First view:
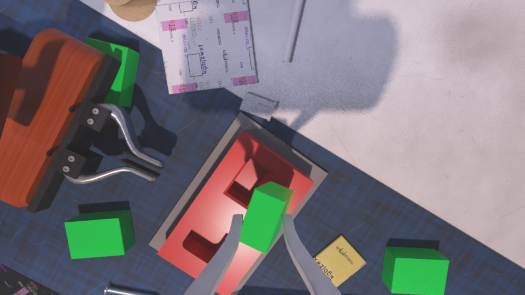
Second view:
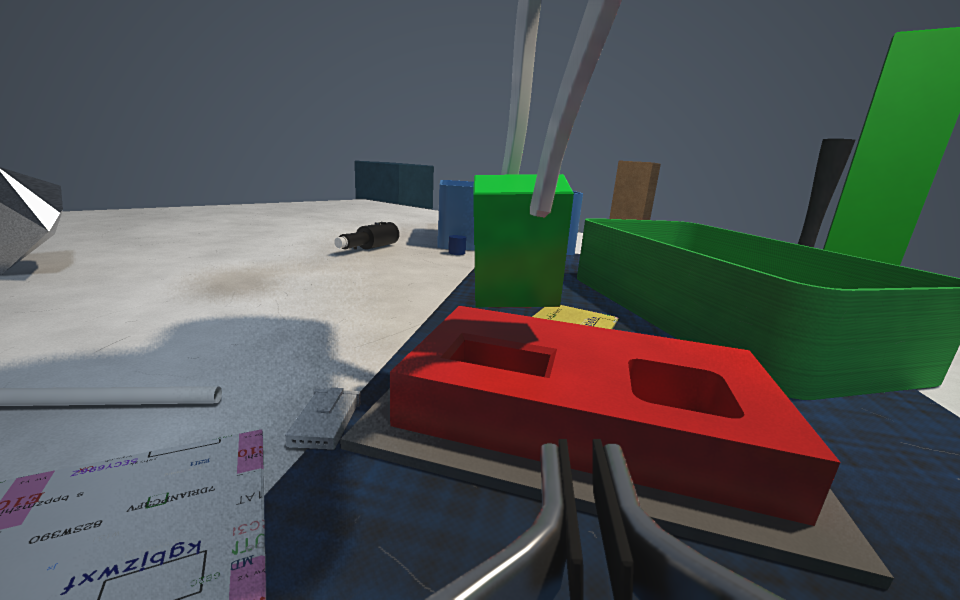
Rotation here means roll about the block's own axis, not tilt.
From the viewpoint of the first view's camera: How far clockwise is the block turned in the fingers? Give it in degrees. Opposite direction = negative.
+20
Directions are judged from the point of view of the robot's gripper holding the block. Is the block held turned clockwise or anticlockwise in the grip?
clockwise
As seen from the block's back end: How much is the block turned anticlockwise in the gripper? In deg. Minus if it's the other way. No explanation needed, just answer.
-20
